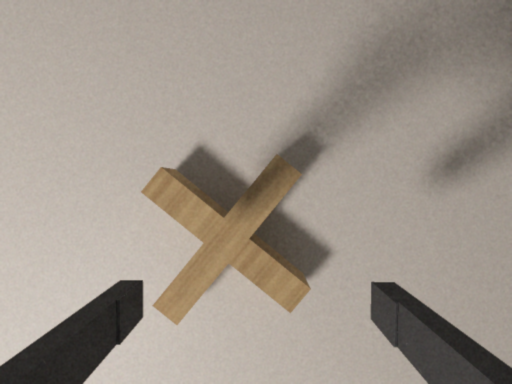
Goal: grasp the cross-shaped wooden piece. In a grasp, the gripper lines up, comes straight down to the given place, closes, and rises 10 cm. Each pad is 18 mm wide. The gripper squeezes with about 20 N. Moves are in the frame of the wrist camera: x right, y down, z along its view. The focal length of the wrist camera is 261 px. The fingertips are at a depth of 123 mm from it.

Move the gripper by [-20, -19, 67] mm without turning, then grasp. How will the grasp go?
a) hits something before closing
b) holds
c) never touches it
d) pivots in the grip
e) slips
b
